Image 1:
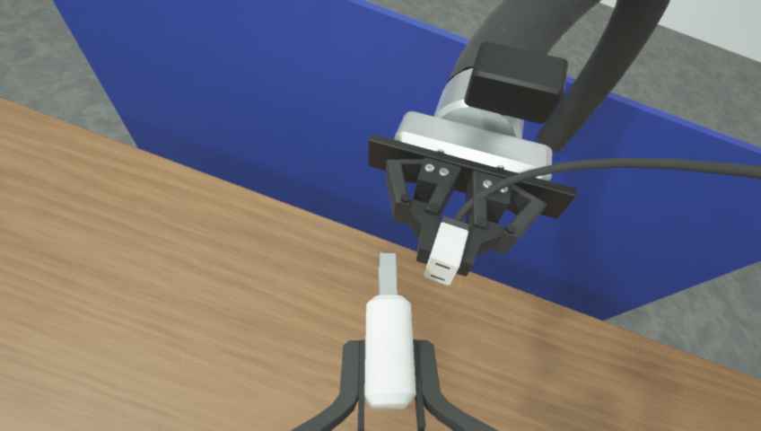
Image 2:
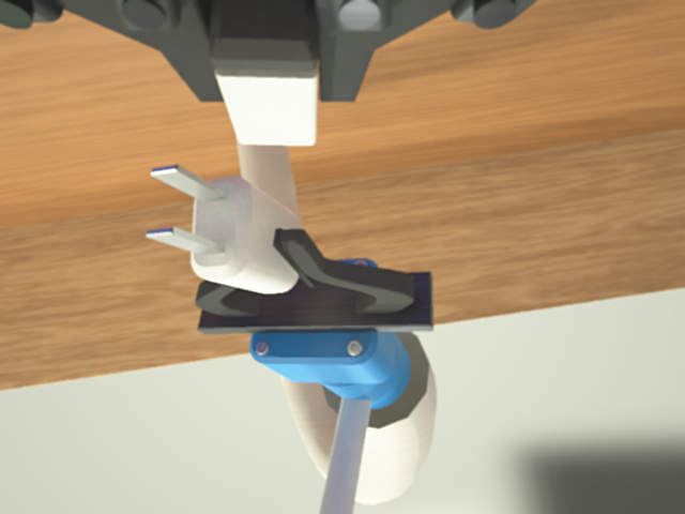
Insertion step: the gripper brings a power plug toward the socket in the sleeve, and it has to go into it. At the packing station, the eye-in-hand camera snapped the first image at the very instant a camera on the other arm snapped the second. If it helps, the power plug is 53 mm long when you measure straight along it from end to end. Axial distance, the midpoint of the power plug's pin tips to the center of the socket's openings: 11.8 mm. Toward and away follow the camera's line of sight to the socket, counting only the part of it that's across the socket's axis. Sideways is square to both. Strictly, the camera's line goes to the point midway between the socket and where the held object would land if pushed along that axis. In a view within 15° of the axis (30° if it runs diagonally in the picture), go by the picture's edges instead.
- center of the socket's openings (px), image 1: [440, 272]
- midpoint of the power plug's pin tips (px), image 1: [386, 260]
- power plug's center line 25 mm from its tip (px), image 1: [387, 320]
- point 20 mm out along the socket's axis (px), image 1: [428, 311]
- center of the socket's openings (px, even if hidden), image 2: [278, 90]
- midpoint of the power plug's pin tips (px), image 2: [160, 199]
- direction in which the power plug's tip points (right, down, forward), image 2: [-0.32, -0.19, -0.93]
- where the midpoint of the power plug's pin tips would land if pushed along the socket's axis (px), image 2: [137, 176]
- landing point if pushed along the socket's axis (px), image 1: [396, 237]

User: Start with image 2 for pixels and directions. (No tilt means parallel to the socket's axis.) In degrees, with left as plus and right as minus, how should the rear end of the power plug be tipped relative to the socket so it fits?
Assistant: +19°

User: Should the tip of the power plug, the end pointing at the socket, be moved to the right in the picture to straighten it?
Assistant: Yes

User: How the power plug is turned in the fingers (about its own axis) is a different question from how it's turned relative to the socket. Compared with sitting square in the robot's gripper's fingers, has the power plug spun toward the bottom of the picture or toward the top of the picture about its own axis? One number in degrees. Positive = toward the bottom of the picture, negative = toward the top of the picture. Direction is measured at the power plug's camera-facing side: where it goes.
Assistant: 0

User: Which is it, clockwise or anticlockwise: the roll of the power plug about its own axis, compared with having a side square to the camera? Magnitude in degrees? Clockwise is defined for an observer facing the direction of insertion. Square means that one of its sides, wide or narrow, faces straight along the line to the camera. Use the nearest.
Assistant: clockwise, 26°

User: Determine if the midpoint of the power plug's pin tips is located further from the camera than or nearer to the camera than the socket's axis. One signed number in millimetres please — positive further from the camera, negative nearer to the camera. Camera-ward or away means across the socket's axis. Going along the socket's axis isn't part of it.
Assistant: -5.0

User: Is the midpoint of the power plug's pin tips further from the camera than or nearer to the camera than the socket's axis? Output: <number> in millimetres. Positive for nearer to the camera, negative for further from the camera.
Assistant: 5.0

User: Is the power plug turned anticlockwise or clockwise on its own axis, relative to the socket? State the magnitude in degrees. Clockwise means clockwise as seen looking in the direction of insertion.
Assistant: 0°

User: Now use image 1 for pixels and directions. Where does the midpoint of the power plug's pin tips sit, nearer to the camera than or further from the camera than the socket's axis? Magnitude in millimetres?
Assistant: nearer, 16.1 mm

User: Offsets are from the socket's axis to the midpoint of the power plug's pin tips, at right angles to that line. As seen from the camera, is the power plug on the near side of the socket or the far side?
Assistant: near
